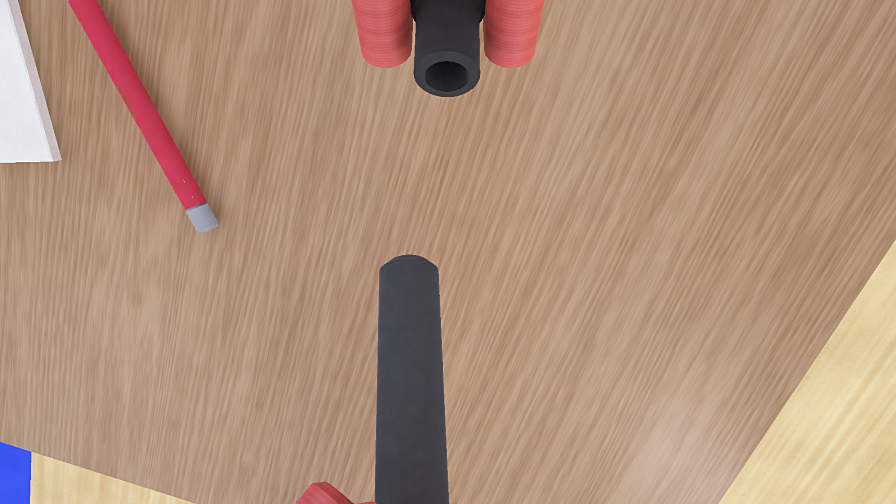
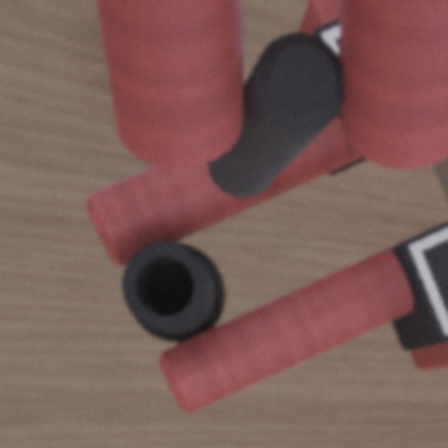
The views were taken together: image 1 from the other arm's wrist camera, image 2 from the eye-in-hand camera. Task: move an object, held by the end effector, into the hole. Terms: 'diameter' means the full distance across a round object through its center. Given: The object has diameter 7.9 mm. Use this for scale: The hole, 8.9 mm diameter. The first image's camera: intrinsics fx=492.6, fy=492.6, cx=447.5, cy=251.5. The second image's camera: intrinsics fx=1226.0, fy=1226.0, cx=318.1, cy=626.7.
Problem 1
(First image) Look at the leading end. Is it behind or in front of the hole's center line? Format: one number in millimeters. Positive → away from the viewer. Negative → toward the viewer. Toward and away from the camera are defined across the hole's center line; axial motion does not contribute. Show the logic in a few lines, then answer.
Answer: Leading end at (408, 264), hole at (446, 77)
Gap along the axis ≈ 45.0 mm
Pushed straight in, it lands at (419, 7)
Its miss has a component of 67.5 px toward the viewer
Scale that way ≈ 4.06 px/mm
Offset = 67.5 / 4.06 = 16.6 mm
Final answer: -16.6
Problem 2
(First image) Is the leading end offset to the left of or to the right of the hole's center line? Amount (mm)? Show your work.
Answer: Leading end at (408, 264), hole at (446, 77)
Gap along the axis ≈ 45.0 mm
Pushed straight in, it lands at (419, 7)
Its miss has a component of 29.3 px to the left
Scale that way ≈ 5.5 px/mm
Offset = 29.3 / 5.5 = 5.3 mm
Final answer: 5.3 mm left
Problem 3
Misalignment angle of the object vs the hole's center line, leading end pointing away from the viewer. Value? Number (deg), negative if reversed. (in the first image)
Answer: 9
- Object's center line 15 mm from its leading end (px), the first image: (410, 375)
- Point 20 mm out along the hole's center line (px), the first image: (445, 165)
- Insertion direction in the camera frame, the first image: [0.01, -0.94, 0.35]
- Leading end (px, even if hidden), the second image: (240, 164)
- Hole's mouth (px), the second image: (164, 286)
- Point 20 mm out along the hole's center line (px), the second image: (150, 277)
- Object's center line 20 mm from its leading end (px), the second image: (264, 131)
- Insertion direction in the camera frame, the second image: [-0.02, -0.21, 0.98]
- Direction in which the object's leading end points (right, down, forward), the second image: [-0.18, -0.20, 0.96]
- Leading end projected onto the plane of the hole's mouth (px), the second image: (252, 210)
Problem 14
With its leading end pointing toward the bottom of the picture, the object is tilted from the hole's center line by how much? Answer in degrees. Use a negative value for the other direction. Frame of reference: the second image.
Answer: 0
